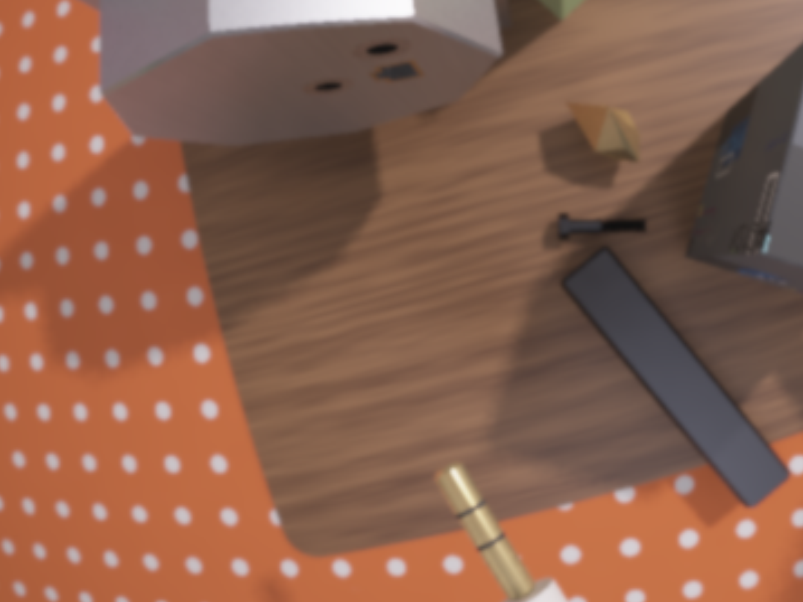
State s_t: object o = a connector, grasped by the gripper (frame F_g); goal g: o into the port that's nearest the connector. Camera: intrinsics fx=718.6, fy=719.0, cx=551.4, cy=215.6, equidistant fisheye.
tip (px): [445, 467]
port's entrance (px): [382, 49]
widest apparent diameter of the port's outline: 32 px
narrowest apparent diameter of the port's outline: 10 px
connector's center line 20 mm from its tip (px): [498, 553]
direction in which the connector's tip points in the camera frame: [-0.51, -0.84, 0.19]
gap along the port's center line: 85 mm
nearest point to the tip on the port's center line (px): [448, 461]
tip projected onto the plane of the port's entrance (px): [377, 42]
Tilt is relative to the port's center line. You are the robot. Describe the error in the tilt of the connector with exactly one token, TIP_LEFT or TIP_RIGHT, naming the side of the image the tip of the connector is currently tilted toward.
TIP_LEFT
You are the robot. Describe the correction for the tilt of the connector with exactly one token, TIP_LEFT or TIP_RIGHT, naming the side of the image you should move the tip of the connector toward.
TIP_RIGHT
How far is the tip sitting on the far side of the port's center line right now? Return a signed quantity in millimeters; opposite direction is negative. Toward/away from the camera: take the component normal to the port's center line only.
-4
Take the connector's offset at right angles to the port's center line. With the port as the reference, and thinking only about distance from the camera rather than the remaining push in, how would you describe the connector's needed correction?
Further from the camera
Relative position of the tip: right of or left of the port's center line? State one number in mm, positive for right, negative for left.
-1
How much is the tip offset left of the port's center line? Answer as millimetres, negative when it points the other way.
+1
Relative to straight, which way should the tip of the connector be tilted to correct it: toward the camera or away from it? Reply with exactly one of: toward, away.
toward
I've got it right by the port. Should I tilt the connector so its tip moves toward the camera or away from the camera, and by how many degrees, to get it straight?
Tip toward the camera, 12°
